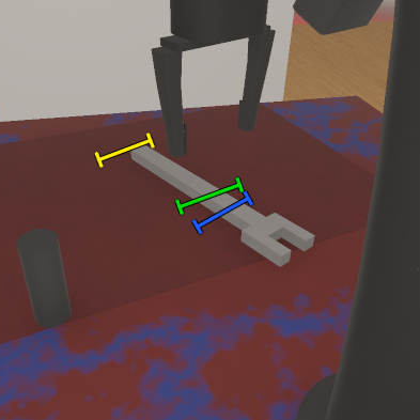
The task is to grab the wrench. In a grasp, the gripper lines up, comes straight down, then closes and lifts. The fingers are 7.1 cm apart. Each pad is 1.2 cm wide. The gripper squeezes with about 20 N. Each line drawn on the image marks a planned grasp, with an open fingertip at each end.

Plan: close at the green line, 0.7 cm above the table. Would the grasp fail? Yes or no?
No
